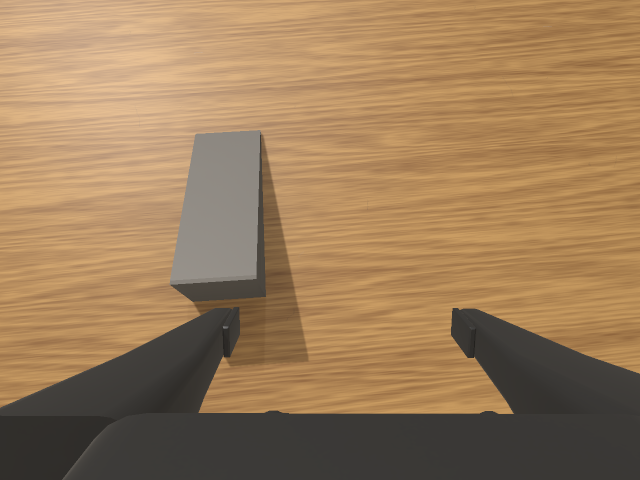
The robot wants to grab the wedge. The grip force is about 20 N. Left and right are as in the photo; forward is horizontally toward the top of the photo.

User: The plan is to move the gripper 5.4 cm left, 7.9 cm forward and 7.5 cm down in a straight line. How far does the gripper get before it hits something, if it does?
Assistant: About 7.1 cm
